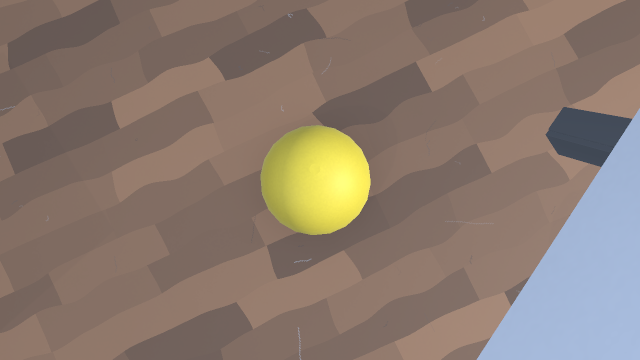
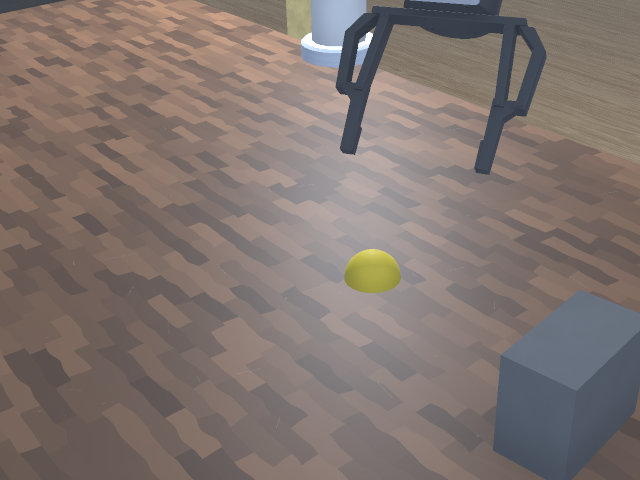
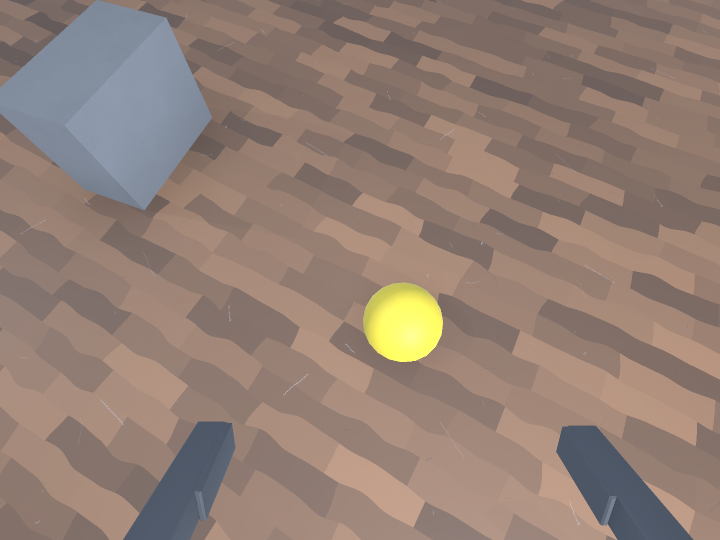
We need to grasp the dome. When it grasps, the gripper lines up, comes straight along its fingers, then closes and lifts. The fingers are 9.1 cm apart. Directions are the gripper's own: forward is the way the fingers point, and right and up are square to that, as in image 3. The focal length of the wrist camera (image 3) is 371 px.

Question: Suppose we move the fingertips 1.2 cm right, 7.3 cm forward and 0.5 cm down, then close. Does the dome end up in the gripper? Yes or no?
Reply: No

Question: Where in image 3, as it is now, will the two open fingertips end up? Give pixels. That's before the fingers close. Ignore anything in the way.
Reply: [310, 324] and [504, 326]

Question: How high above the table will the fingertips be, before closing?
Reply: 1.4 cm

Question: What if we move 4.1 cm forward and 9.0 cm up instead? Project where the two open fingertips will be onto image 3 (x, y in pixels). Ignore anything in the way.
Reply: [245, 96] and [548, 98]

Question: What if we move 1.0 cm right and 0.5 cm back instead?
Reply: [265, 449] and [605, 452]

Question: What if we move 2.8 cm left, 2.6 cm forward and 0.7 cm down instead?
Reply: [181, 393] and [437, 396]

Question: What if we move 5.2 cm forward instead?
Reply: [275, 338] and [496, 340]

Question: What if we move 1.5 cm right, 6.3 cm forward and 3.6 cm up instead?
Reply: [311, 247] and [535, 249]

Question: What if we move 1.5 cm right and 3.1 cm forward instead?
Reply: [302, 369] and [557, 372]

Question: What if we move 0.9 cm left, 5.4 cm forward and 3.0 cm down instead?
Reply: [261, 394] and [466, 396]
